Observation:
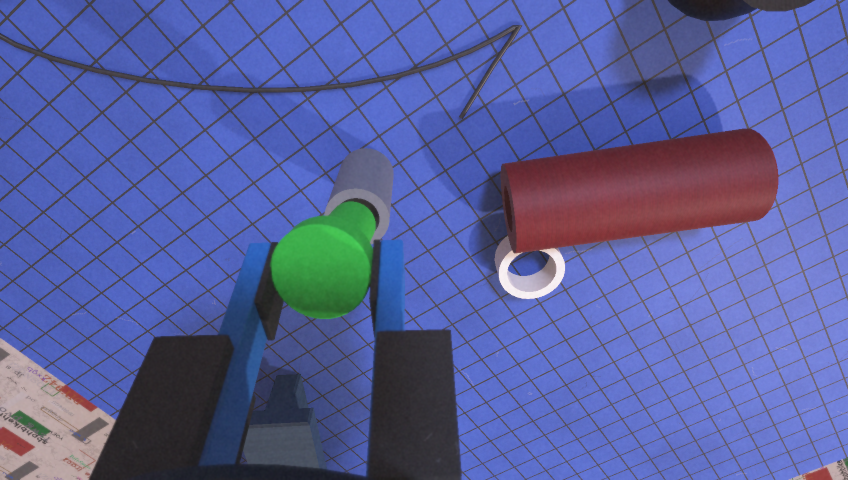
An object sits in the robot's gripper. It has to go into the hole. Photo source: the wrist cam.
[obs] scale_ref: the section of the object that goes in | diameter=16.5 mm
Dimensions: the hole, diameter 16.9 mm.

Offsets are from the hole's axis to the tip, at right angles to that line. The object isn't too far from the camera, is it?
No, it isn't.
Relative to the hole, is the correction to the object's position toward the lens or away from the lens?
Away from the lens
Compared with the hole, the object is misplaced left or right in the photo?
Left
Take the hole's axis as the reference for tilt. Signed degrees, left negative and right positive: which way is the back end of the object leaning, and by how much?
-6°
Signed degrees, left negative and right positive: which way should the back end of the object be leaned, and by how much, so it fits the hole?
+6°
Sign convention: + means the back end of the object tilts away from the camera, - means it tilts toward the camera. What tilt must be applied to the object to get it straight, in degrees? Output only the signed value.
+10
